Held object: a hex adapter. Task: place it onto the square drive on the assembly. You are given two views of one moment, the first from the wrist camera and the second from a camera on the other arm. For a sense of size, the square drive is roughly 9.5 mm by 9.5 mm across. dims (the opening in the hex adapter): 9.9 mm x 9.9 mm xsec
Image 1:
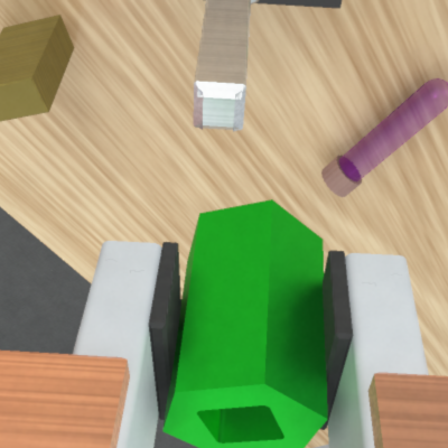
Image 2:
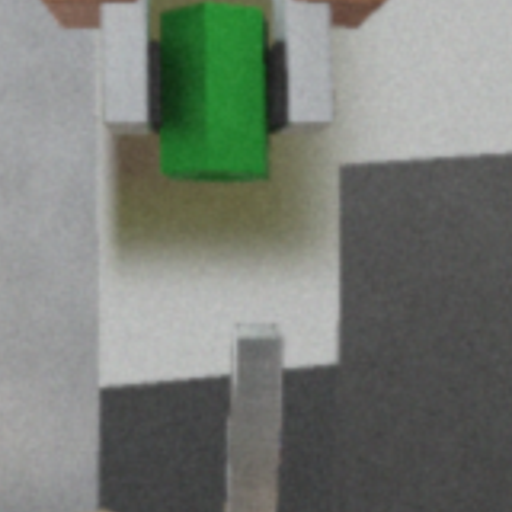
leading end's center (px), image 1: [252, 249]
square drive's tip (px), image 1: [218, 112]
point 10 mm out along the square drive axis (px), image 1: [215, 145]
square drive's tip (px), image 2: [257, 324]
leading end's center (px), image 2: [216, 177]
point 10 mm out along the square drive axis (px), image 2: [257, 271]
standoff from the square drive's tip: 28.0 mm
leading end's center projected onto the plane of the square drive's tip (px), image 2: [217, 321]
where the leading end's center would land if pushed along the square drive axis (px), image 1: [256, 146]
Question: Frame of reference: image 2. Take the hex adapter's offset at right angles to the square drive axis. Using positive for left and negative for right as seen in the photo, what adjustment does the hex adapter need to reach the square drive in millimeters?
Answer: -7.7 mm
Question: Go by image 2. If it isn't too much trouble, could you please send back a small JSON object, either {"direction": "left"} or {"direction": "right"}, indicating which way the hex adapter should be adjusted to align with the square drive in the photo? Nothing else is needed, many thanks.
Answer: {"direction": "right"}
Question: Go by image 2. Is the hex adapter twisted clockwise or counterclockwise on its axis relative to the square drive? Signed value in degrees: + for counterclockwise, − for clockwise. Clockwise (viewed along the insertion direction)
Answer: 20
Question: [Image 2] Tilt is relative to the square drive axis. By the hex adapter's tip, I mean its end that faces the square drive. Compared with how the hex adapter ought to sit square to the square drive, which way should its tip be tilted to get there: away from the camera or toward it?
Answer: Away from the camera
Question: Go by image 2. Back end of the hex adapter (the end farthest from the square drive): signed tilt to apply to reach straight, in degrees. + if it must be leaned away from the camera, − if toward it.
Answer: -3°
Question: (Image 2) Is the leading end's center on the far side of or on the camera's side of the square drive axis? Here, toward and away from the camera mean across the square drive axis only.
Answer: far side
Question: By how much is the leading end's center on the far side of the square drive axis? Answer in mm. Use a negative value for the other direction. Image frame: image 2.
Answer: 6.5
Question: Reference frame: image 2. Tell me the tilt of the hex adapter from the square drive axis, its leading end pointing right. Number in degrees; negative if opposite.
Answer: -1
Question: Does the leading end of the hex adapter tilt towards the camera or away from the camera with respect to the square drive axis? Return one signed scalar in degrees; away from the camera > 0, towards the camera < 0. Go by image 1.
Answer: -3
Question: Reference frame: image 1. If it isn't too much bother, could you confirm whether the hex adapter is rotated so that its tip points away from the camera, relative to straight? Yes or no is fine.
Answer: No
